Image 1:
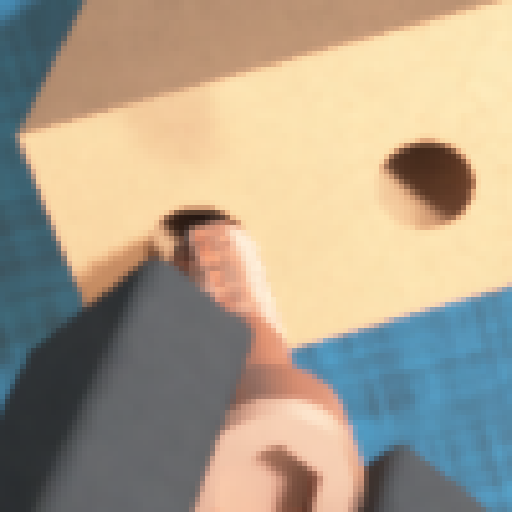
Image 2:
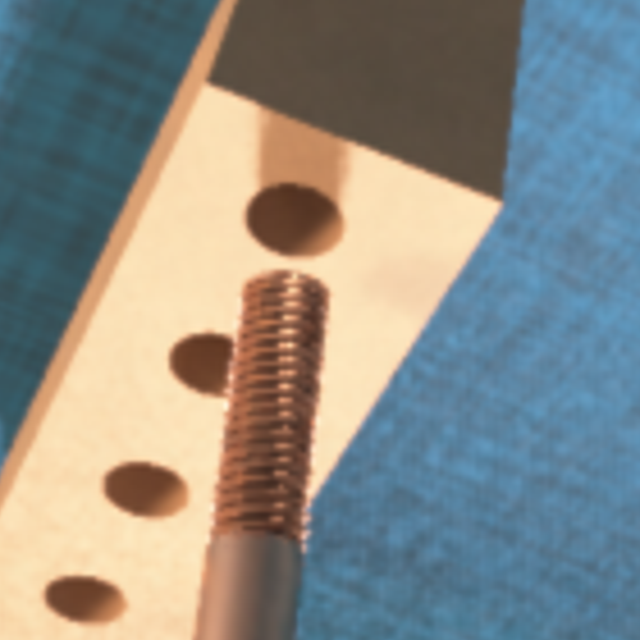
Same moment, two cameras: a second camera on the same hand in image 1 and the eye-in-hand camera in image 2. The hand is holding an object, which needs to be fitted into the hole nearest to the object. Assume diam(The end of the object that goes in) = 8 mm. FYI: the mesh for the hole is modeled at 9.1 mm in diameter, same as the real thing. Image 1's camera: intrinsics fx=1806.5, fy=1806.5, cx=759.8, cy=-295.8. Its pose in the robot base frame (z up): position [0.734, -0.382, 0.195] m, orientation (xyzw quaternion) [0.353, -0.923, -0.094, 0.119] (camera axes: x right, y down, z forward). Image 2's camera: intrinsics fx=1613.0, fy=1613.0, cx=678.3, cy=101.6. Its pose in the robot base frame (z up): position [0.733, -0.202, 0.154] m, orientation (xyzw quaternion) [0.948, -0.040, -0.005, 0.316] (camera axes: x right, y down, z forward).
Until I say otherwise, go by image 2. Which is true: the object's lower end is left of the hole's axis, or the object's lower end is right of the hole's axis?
Right
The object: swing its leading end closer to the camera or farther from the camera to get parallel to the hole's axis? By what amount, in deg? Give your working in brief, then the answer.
If it were straight, the object would be seen about 45° from end-on
It's seen about 62° from end-on
Its tail end leans 62 - 45 = 17° farther from the camera, so its leading end points closer to the camera
Answer: Farther, 17 degrees
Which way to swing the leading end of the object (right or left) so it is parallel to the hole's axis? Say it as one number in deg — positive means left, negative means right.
-7
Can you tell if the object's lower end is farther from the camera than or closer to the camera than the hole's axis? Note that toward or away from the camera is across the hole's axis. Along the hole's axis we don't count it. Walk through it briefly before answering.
Image 2: leading end at [286, 290], hole at [294, 221]
Image 1: leading end at [213, 265], hole at [197, 250]
Let g be the gap along the axis, d the offset away from image 2's camera, and s the offset to the right in image 2
s ≈ 0.9 mm
In image 2 it looks 6.1 mm out along the axis: 0.68 g + 0.74 d = 6.1
In image 1 it looks 1.0 mm out along the axis: 0.53 g - 0.55 d - 0.64 s = 1.0
Solving: g = 5.9 mm, d = 2.8 mm
Answer: Farther
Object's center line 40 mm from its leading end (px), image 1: [255, 453]
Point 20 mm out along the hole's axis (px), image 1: [161, 386]
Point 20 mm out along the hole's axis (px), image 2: [251, 384]
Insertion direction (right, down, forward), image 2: [-0.01, -0.60, 0.80]
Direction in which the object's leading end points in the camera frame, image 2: [-0.03, -0.81, 0.58]
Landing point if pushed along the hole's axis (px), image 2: [298, 246]
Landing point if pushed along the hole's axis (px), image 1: [222, 229]
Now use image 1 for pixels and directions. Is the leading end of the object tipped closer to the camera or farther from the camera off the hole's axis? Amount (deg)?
Farther, 16 degrees
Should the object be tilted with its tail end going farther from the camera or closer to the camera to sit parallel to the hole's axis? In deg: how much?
Farther, 16 degrees
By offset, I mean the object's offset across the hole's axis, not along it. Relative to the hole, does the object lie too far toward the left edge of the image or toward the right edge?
It lies too far toward the right edge.
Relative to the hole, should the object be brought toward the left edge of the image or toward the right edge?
It should be brought toward the left edge.
